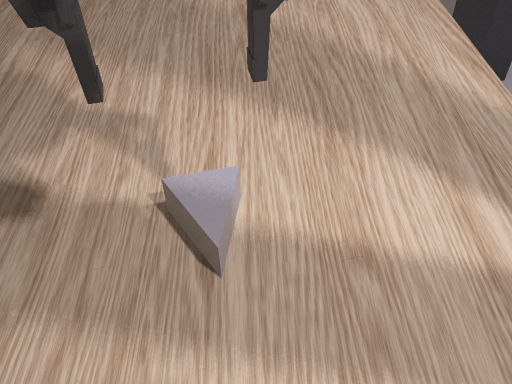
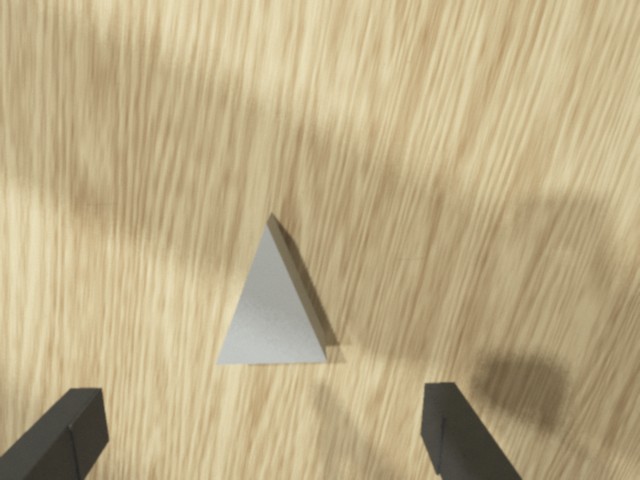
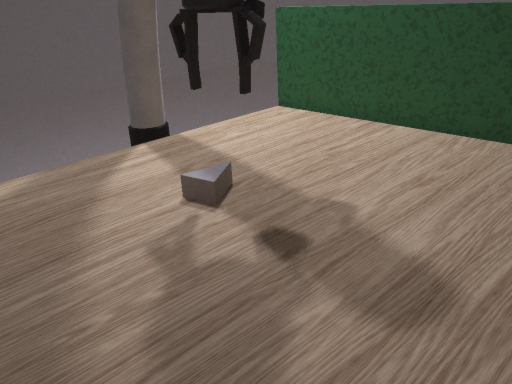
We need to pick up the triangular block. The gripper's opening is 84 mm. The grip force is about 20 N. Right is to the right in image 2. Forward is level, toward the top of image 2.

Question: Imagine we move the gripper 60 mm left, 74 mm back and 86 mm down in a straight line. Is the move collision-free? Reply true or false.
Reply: true
